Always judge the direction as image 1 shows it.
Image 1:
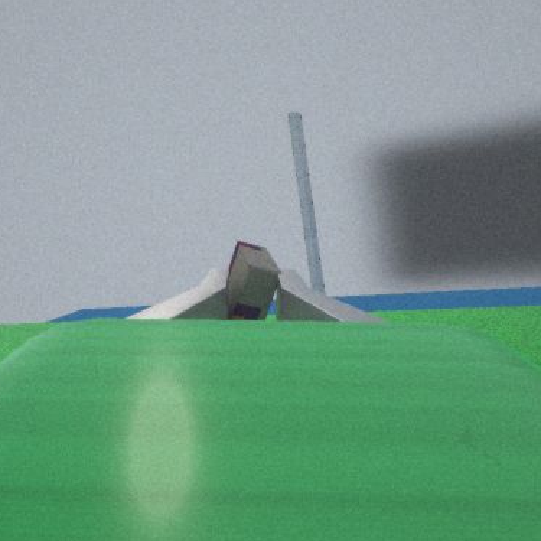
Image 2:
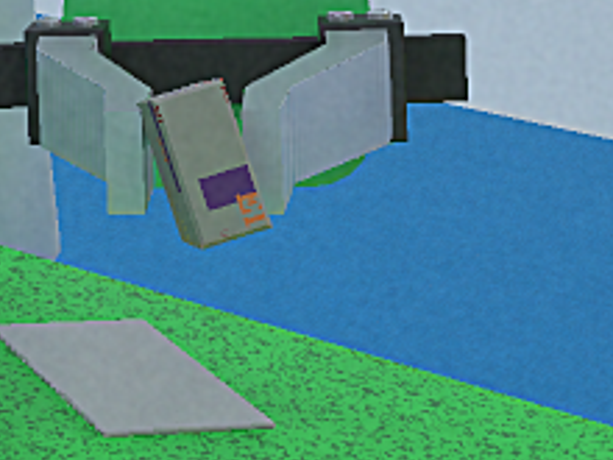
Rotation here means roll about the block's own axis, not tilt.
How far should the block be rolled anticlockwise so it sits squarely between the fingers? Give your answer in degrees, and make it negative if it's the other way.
17
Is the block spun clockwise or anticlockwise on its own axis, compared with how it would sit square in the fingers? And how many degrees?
17° clockwise
